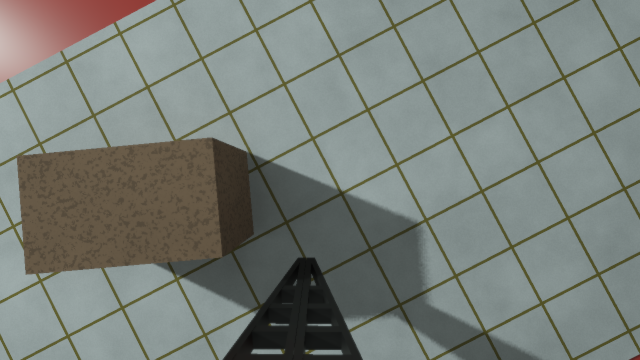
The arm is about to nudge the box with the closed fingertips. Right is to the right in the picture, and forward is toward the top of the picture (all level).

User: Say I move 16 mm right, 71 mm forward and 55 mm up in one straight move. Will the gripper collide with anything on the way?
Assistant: No
